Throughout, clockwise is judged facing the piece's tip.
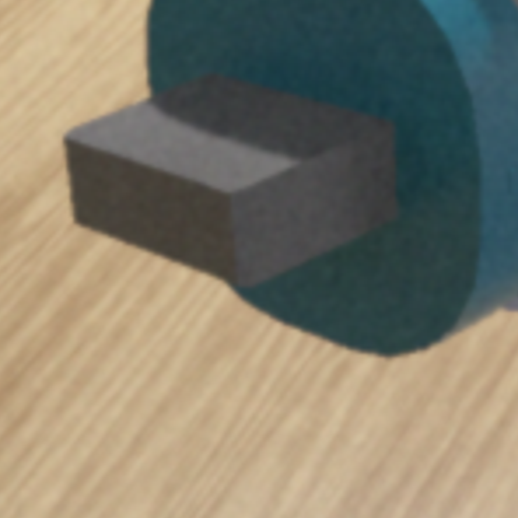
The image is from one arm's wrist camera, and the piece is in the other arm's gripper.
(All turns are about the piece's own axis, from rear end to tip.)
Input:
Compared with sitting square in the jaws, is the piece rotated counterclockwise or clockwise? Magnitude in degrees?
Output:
Counterclockwise, 11 deg

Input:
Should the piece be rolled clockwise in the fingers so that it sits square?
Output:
Yes
